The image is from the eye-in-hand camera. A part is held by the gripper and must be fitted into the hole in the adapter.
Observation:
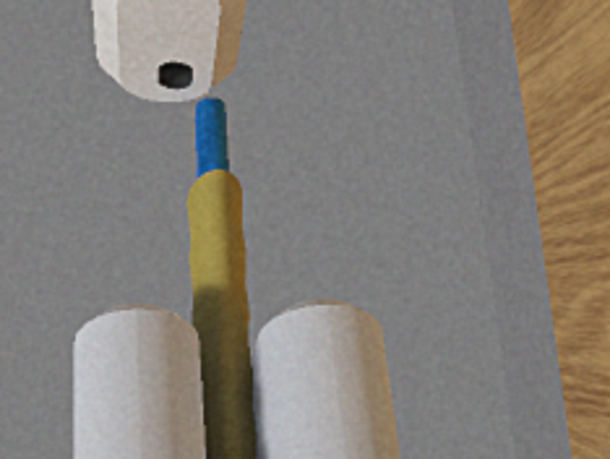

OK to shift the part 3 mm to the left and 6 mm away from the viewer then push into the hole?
Not yet. That move goes the wrong way. Tilt the part's rear end 5° to the left and 6° away from the viewer, pivoting on its leading end. Shift the part 3 mm to the left and 6 mm toward the viewer. Then slide it straight in.
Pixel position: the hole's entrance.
[175, 75]
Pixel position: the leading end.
[210, 111]
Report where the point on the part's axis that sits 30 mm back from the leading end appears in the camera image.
[224, 404]
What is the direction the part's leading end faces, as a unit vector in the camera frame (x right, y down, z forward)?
[-0.03, -0.95, 0.32]
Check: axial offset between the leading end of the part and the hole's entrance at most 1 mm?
Yes
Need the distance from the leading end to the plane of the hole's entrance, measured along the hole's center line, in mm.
0 mm
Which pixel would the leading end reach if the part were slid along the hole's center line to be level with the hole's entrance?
[210, 106]
